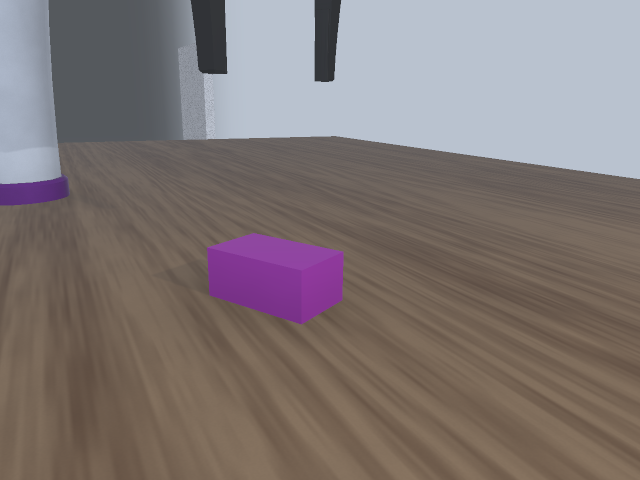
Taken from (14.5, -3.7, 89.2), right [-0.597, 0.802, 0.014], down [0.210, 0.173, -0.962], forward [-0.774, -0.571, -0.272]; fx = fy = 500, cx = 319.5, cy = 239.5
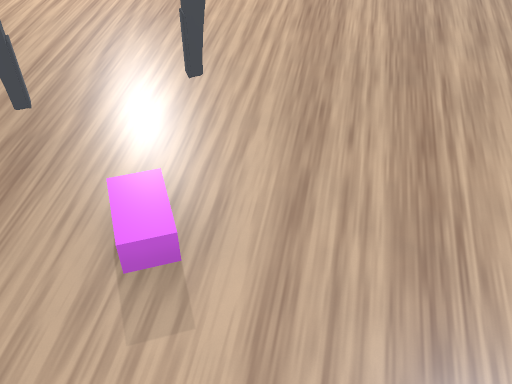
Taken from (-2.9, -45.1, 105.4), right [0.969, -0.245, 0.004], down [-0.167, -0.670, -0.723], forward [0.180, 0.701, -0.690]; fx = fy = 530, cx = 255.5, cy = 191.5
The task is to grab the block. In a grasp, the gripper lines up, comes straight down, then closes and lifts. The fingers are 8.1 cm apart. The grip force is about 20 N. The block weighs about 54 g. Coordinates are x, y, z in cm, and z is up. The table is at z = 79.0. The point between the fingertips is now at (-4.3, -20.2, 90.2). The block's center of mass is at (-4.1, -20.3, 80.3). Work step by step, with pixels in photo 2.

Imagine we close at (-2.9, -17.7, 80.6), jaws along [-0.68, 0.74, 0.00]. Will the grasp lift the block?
Open fingertips: (113, 164) and (203, 209)
Their height above the table: 1.6 cm
Way in: clear.
The fingers overlap it by 1.1 cm from their tips.
They meet a corner or a slope.
That's too steep for friction to hold.
Answer: No.
